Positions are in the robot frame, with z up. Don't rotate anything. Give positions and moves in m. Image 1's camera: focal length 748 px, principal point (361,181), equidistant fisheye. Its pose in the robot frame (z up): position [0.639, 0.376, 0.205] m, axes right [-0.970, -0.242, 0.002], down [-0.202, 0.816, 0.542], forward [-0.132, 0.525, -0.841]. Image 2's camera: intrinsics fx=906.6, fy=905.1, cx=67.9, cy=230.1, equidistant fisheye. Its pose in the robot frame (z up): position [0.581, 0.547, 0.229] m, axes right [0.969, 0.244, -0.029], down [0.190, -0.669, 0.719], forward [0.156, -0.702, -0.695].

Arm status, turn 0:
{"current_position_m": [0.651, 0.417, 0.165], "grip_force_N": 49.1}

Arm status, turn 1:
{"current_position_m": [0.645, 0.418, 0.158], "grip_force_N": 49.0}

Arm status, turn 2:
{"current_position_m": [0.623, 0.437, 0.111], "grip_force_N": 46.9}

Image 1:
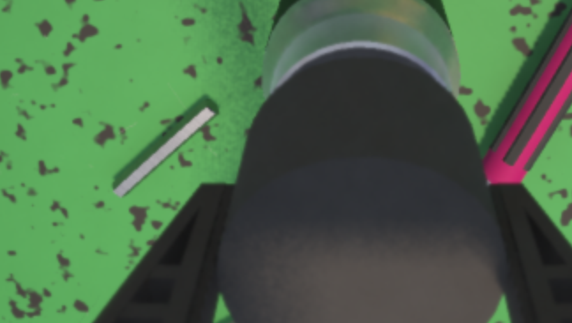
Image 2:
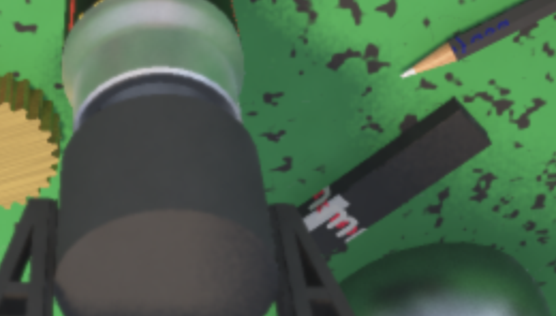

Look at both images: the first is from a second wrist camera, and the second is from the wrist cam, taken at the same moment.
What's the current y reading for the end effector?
0.437 m
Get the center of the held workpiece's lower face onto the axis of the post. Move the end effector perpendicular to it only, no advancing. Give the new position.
[0.623, 0.437, 0.111]
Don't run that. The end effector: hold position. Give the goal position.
[0.623, 0.437, 0.111]
